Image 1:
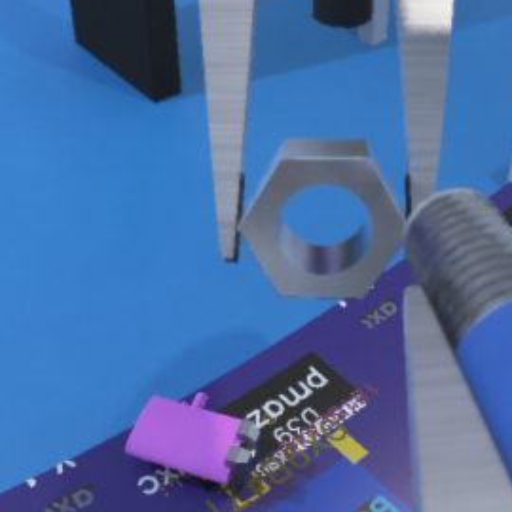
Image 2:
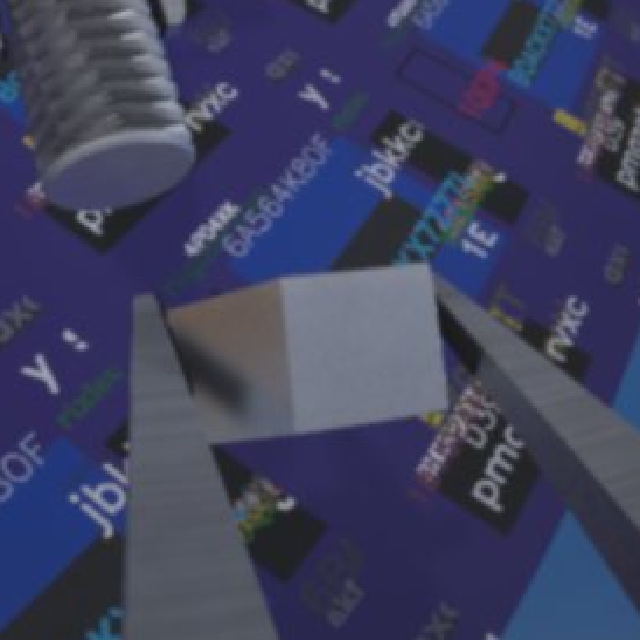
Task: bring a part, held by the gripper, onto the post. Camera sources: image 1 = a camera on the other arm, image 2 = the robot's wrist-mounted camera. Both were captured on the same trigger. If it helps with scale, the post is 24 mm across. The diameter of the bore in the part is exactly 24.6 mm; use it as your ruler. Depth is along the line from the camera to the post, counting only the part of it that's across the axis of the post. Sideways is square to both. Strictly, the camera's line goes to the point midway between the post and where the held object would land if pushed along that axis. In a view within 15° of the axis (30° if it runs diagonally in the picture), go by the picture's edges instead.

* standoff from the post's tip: 21 mm
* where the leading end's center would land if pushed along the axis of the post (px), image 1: [335, 274]
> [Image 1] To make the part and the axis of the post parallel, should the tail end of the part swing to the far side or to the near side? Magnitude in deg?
near side, 10 deg
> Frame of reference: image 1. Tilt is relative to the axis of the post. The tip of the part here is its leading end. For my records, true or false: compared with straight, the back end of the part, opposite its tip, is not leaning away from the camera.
False
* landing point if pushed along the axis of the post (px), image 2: [268, 177]
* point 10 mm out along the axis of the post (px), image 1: [438, 213]
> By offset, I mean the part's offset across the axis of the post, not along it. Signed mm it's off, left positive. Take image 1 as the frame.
28 mm
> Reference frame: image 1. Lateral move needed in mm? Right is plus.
28 mm
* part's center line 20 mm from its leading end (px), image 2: [320, 428]
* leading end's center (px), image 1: [323, 230]
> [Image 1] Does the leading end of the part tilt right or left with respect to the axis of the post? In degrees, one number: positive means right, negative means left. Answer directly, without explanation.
-4
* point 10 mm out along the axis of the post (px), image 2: [135, 241]
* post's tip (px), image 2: [120, 178]
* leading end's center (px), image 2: [307, 298]
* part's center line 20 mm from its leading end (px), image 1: [324, 205]
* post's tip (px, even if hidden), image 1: [450, 232]
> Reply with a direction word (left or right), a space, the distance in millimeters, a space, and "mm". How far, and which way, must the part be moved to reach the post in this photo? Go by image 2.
left 22 mm
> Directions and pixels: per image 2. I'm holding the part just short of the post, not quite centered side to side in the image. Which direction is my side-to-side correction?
Leftward.
